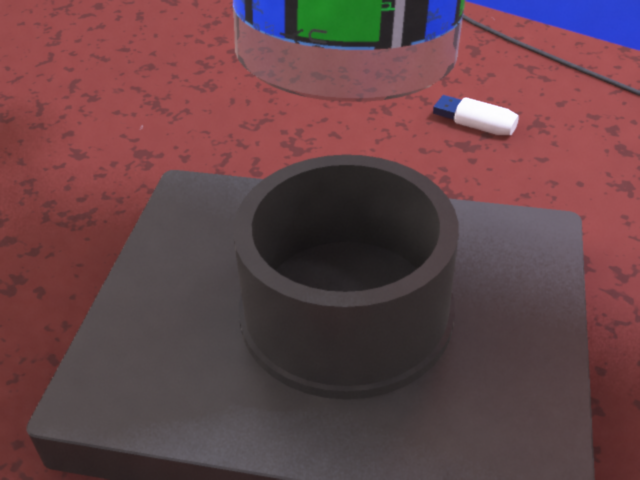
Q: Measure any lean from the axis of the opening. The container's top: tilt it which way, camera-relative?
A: Toward the camera.
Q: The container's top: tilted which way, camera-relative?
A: Away from the camera.
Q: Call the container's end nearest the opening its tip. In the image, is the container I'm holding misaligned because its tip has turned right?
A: No
